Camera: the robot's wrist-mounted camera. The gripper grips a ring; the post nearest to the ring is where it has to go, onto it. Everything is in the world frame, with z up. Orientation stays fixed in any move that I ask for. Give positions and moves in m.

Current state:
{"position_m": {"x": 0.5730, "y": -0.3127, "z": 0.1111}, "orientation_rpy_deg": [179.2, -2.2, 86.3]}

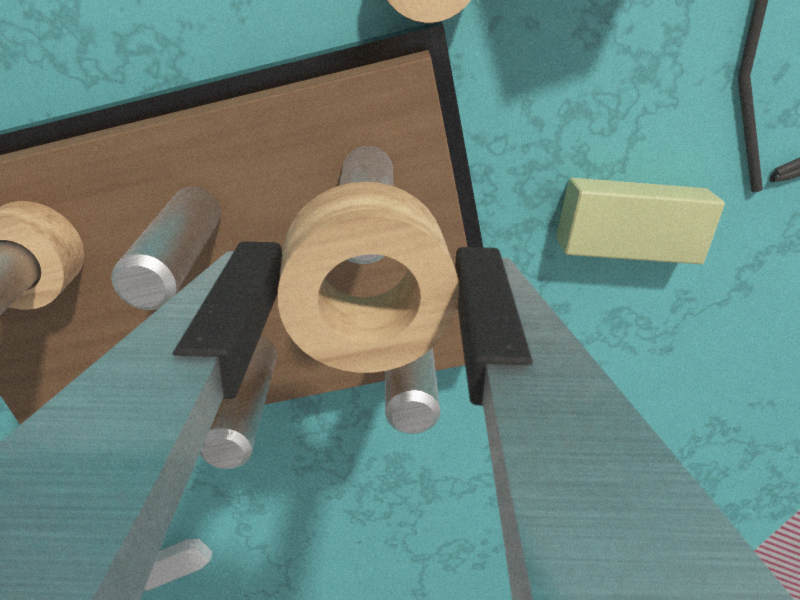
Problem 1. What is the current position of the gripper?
{"x": 0.5730, "y": -0.3127, "z": 0.1111}

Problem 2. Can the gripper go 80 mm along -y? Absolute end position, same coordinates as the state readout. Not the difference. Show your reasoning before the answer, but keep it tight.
Now at {"x": 0.5730, "y": -0.3127, "z": 0.1111}
Move by {"x": 0.0000, "y": -0.0800, "z": 0.0000}
x: 0.5730 + 0.0000 = 0.5730
y: -0.3127 - 0.0800 = -0.3927
z: 0.1111 + 0.0000 = 0.1111
Final answer: {"x": 0.5730, "y": -0.3927, "z": 0.1111}
